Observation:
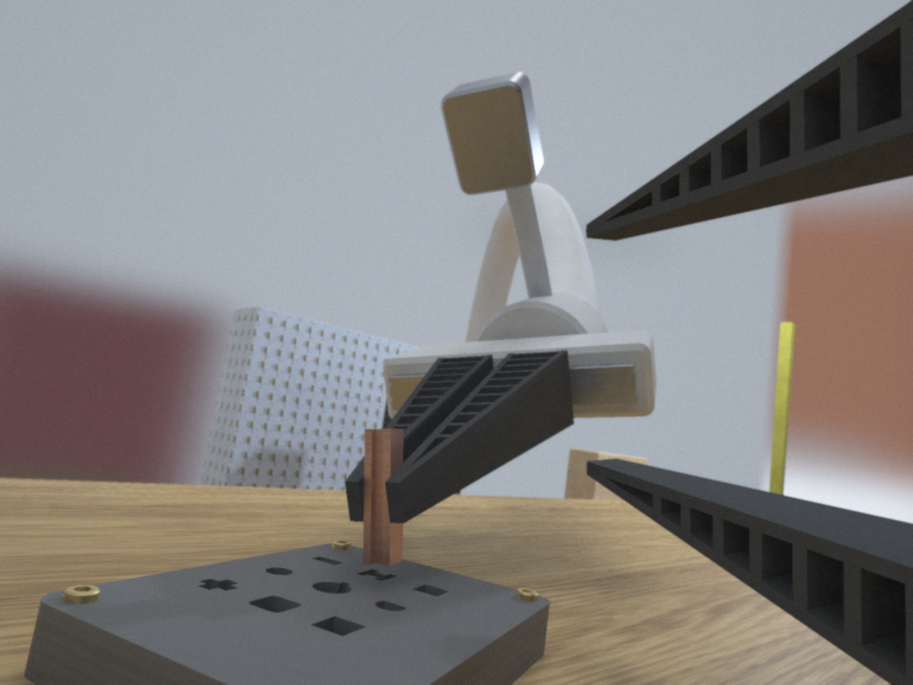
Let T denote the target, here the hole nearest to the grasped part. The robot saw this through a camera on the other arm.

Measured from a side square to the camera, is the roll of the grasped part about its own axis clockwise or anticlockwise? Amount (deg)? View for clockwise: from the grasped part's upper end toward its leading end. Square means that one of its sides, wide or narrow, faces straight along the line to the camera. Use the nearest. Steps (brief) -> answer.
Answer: Across its leading end, its midline runs from (369, 561) to (396, 563)
Square to the camera, that would run from (368, 562) to (397, 561)
So it's rolled about 27° clockwise
So: 27 degrees clockwise
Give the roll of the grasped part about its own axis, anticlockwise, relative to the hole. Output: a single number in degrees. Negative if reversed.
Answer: 5
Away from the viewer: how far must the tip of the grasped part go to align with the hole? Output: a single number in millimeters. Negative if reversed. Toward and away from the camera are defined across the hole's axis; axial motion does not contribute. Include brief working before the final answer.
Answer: Leading end at (383, 562), hole at (376, 574)
Gap along the axis ≈ 3.1 mm
Pushed straight in, it lands at (381, 575)
Its miss has a component of 0.3 px toward the viewer
Scale that way ≈ 1.06 px/mm
Offset = 0.3 / 1.06 = 0.3 mm
So: 0.3
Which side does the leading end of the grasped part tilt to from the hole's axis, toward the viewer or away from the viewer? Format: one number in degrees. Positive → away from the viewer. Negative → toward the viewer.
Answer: -2
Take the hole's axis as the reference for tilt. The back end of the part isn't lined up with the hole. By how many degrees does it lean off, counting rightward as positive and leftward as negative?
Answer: -9°
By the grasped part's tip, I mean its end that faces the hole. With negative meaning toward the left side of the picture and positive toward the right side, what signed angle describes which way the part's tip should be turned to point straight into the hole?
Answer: -9°
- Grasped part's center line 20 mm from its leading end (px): (383, 478)
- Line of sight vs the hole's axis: 76 degrees
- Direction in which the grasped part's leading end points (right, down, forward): [0.01, 0.99, -0.16]
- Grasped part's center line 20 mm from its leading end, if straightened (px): (395, 479)
